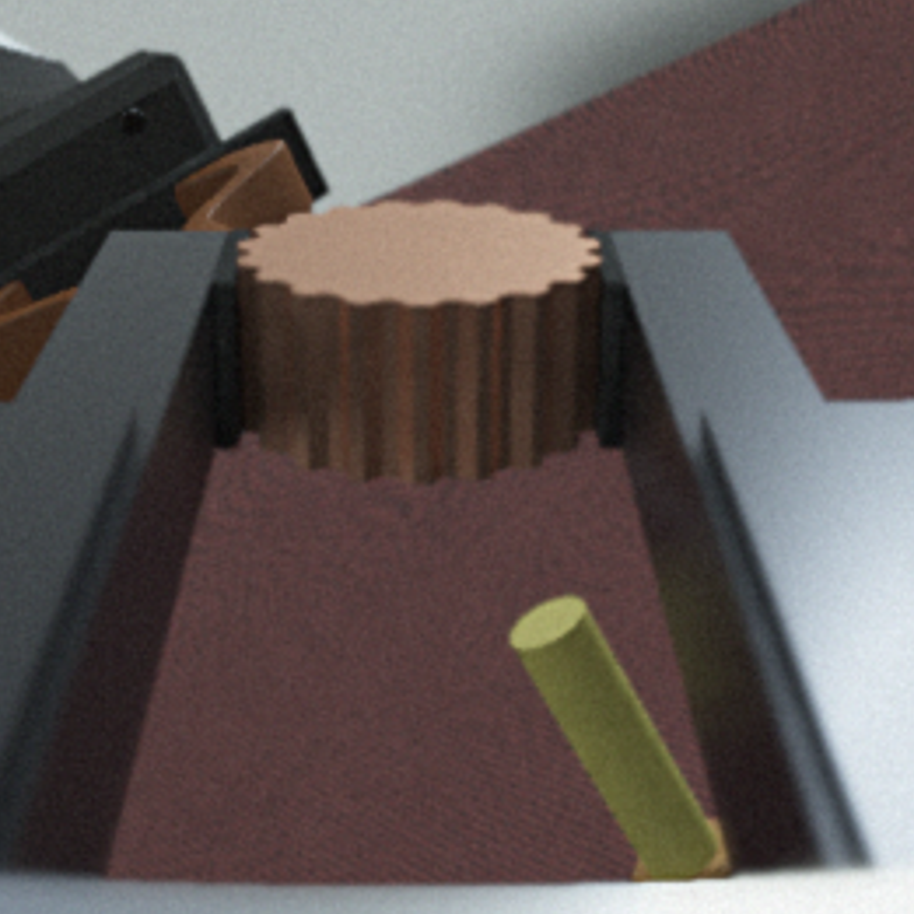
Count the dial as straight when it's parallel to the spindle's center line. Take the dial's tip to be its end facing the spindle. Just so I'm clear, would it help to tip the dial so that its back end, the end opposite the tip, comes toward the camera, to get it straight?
No

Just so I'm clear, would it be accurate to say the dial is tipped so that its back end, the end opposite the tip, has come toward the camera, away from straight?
Yes

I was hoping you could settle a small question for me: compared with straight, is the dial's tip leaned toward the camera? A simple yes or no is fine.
No

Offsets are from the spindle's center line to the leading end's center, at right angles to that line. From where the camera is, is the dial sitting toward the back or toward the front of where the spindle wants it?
front

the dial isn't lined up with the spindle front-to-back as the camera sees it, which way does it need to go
back, away from the camera

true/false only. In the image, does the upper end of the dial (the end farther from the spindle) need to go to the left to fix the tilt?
true

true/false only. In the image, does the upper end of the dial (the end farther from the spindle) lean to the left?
false
